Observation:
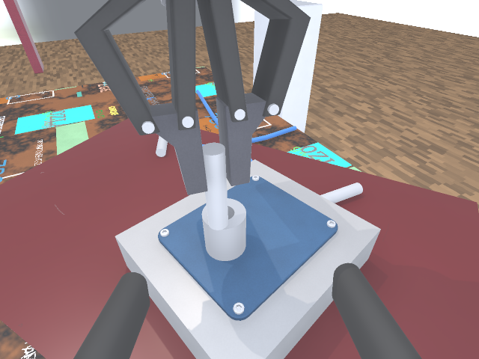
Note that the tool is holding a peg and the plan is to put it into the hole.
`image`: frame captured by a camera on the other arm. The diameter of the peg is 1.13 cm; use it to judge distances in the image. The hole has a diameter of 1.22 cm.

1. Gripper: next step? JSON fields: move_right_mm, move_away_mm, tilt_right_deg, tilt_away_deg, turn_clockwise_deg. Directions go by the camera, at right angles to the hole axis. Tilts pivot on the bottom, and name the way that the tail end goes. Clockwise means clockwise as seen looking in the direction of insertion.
{"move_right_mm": 3.6, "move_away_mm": 7.8, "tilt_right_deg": 0, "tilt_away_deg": 0, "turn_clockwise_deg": 0}

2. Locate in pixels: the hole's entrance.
x=224, y=212

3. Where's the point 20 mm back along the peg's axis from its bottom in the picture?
x=216, y=195

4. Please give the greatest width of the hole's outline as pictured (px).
21

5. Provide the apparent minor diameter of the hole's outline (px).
15

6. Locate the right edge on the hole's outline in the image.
x=234, y=212

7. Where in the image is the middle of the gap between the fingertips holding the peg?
x=215, y=179

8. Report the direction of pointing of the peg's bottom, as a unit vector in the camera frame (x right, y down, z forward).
[0.01, 0.79, 0.61]

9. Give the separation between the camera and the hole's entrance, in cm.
16.8 cm

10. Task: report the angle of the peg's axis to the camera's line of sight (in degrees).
44

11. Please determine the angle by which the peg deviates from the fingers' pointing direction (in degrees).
8

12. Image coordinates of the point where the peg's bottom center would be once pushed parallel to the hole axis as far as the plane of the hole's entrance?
x=218, y=222

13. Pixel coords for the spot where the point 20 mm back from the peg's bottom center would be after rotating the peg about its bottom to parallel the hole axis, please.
x=216, y=195

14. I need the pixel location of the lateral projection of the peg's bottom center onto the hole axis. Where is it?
x=224, y=212
